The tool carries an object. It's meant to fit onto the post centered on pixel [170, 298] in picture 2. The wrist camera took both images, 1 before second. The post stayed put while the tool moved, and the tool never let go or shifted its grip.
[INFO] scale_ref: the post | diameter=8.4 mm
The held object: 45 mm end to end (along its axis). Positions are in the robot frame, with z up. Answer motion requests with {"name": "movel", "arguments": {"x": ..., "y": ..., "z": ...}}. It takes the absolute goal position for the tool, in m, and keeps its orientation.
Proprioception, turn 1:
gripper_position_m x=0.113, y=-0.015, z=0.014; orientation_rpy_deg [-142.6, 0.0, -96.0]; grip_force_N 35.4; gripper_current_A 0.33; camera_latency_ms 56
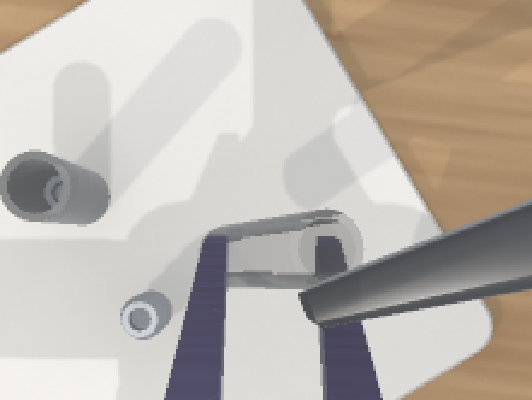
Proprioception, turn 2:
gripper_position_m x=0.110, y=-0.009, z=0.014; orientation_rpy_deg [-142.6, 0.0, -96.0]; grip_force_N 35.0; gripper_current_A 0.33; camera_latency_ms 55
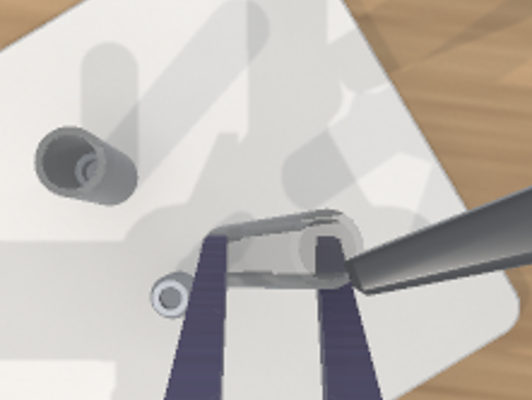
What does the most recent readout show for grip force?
35.0 N
